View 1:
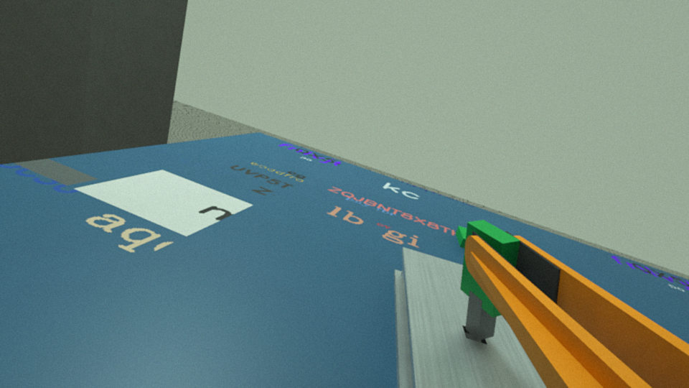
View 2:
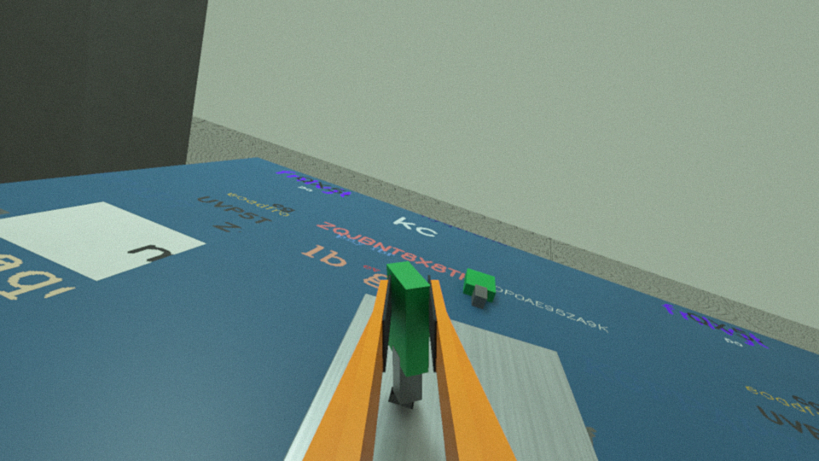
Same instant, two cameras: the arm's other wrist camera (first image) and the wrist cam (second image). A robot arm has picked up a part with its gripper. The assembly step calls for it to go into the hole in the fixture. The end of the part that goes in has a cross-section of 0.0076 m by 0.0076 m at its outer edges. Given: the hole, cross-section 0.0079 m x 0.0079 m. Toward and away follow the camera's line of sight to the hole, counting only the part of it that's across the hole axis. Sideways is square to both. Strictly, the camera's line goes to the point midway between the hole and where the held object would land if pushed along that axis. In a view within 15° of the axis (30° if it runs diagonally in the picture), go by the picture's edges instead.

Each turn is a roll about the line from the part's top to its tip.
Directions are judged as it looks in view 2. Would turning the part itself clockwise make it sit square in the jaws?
Yes
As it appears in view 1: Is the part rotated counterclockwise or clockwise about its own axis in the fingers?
Counterclockwise
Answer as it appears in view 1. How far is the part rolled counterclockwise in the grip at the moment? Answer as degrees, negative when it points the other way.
19
